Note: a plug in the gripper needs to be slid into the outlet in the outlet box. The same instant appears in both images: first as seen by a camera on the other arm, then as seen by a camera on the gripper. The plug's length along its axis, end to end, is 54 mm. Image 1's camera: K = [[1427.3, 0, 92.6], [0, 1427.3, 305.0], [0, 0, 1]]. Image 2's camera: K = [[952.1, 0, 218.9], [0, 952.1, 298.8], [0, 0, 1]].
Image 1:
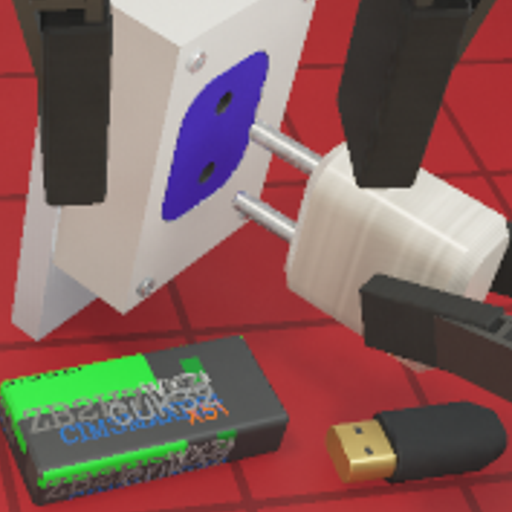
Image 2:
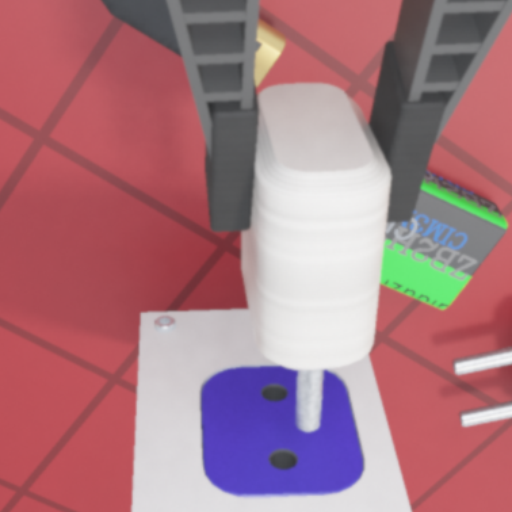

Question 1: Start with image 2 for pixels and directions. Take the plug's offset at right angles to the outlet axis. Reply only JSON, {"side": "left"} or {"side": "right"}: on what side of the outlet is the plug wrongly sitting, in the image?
{"side": "right"}

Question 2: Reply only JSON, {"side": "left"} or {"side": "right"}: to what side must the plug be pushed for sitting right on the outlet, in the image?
{"side": "left"}

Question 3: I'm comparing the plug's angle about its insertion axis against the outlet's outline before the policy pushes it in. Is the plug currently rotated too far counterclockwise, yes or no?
Yes.

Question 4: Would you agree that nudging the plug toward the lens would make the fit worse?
Yes

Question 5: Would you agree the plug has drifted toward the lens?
Yes
